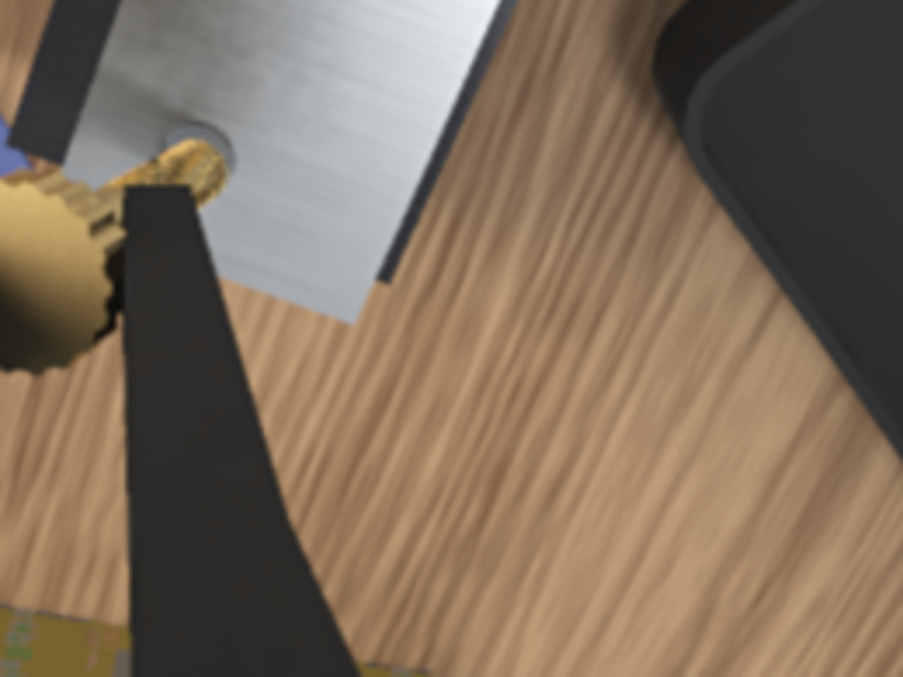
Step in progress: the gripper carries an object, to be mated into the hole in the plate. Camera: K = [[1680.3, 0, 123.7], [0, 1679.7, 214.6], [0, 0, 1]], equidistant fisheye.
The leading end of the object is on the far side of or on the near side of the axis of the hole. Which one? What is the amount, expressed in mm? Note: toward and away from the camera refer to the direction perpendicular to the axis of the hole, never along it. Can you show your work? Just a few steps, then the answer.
Tip at x=197, y=171, hole at x=193, y=160
Gap along the axis ≈ 5.6 mm
Pushed straight in, it lands at x=201, y=154
Its miss has a component of 7.3 px to the near side
Scale that way ≈ 7.46 px/mm
Offset = 7.3 / 7.46 = 1.0 mm
Answer: 1.0 mm to the near side

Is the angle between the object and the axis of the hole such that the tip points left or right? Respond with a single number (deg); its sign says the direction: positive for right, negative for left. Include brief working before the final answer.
Tip at x=197, y=171
50 mm back along its center line: x=17, y=279
If it were straight, that would be at x=154, y=372
The difference has a component of 153.6 px left
At about 10.63 px/mm, that's 153.6 / 10.63 = 14.4 mm
Its rear end leans asin(14.4 / 50) = 17° that way, so its tip points right
Answer: 17

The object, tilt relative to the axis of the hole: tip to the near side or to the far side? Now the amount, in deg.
6 degrees to the far side
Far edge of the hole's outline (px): x=187, y=190
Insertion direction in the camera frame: [0.12, -0.40, 0.91]
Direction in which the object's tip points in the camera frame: [0.38, -0.23, 0.90]
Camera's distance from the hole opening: 20.9 cm
